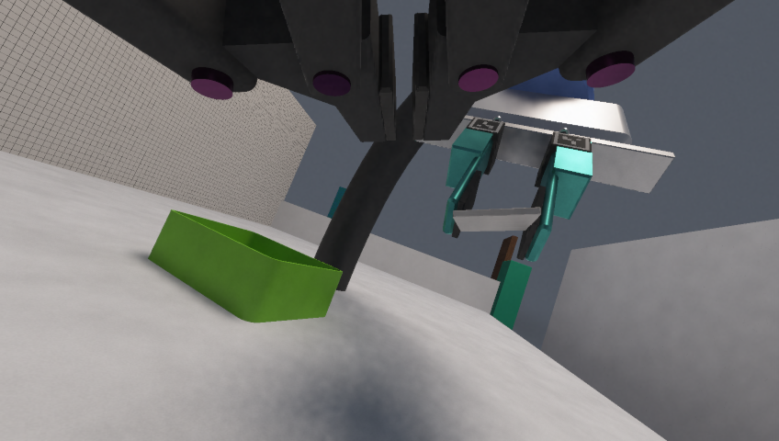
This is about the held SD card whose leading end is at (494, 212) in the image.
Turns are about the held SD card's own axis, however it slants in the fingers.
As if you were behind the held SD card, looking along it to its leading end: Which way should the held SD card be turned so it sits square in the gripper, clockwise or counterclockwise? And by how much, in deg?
counterclockwise, 20 deg
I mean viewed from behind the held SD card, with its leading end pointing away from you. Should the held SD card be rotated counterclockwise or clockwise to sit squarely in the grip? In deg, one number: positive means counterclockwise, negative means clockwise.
20
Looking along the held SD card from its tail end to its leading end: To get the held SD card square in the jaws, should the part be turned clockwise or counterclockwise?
counterclockwise
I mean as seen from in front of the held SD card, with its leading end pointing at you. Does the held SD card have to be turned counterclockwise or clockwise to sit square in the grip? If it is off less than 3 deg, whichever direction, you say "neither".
clockwise
